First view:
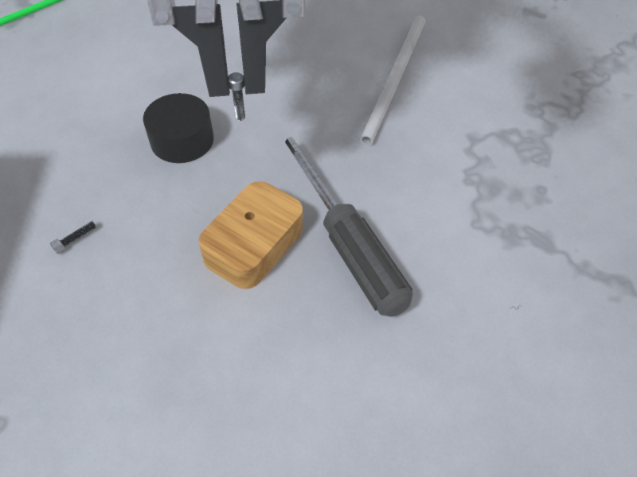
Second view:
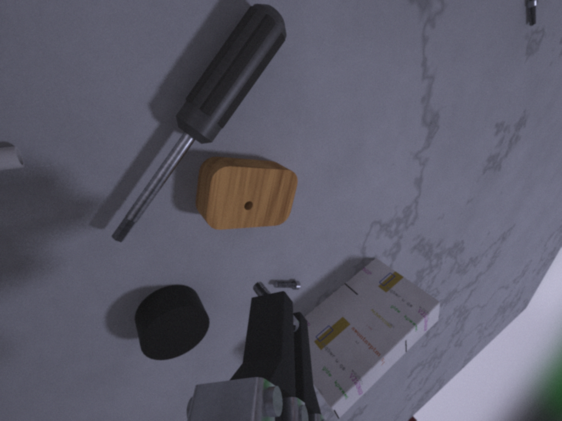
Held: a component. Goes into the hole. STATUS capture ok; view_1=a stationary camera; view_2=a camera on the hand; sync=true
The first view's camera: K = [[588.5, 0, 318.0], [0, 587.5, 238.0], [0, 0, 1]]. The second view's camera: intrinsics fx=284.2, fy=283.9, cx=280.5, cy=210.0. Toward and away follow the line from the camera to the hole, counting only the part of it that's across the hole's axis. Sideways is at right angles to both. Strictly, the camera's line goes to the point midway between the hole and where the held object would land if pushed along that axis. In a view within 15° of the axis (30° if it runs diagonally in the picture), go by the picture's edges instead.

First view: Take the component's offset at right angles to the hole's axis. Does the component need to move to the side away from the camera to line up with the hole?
No
